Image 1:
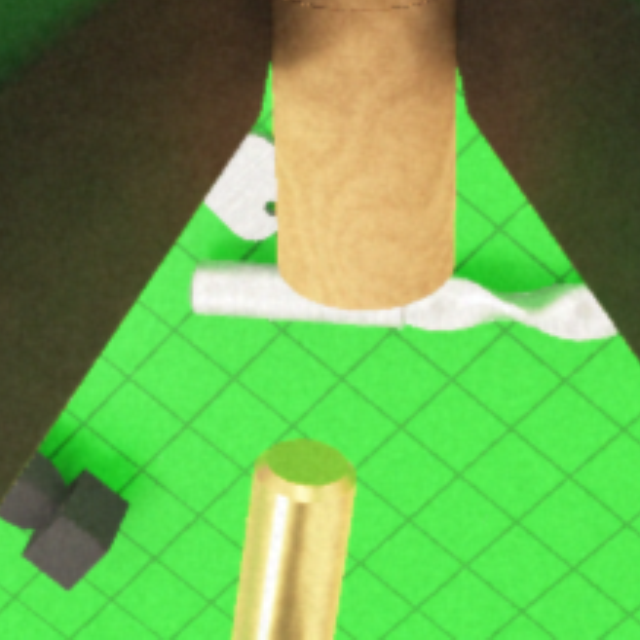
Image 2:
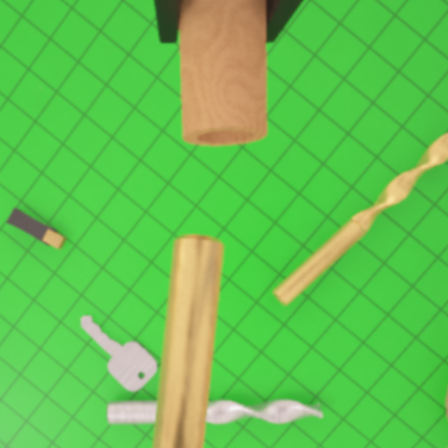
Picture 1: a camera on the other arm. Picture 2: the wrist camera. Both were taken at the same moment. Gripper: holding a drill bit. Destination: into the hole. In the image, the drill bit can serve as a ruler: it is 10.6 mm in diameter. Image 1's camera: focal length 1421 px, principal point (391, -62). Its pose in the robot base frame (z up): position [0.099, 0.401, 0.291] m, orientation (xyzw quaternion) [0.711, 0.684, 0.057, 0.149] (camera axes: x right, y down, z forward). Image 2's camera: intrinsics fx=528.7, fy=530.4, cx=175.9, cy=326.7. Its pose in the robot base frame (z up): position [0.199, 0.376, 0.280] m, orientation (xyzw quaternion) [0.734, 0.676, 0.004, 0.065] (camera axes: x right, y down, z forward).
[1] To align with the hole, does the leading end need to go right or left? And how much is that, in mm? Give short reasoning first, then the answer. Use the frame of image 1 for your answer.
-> Leading end at (307, 462), hole at (366, 261)
Gap along the axis ≈ 21.1 mm
Pushed straight in, it lands at (302, 284)
Its miss has a component of 64.7 px left
Scale that way ≈ 10.09 px/mm
Offset = 64.7 / 10.09 = 6.4 mm
Answer: Right, 6.4 mm
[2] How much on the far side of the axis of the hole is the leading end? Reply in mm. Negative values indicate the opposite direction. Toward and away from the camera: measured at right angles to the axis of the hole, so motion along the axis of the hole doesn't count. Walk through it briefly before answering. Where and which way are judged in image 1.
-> Image 1: leading end at (307, 462), hole at (366, 261)
Image 2: leading end at (199, 238), hole at (224, 137)
Let g be the gap along the axis, d the offset away from image 1's camera, and s the offset to the right in image 1
s ≈ -6.4 mm
In image 1 it looks 20.0 mm out along the axis: 0.85 g - 0.53 d - 0.01 s = 20.0
In image 2 it looks 19.6 mm out along the axis: 0.98 g + 0.2 d + 0.04 s = 19.6
Solving: g = 21.0 mm, d = -3.9 mm
Answer: -3.9
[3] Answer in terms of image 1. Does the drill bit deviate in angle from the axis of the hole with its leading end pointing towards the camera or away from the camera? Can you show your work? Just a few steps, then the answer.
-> Leading end at (307, 462)
10 mm back along its center line: (295, 547)
If it were straight, that would be at (309, 540)
The difference has a component of 8.0 px towards the camera
At about 6.96 px/mm, that's 8.0 / 6.96 = 1.1 mm
Its back end leans asin(1.1 / 10) = 6° that way, so its leading end points away from the camera
Answer: Away
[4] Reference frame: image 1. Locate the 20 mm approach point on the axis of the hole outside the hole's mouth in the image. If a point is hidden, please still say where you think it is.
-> (368, 426)
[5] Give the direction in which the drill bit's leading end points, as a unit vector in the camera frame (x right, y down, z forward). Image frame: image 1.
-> [0.14, -0.97, -0.20]
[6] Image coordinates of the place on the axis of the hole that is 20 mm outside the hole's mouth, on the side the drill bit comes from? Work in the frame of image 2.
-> (226, 233)
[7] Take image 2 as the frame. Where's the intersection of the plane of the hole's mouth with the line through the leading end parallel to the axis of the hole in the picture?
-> (196, 133)
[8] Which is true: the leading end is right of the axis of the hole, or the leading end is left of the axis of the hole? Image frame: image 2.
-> Left
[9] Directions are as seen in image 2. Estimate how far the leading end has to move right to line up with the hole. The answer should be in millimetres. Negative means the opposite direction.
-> 5.7
